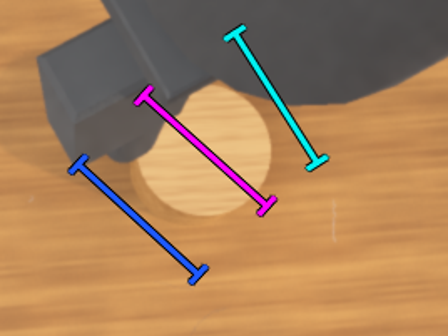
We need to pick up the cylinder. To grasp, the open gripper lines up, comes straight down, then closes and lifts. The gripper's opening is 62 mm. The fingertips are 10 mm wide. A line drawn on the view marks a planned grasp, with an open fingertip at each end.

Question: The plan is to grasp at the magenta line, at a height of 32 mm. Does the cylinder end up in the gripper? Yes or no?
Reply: Yes
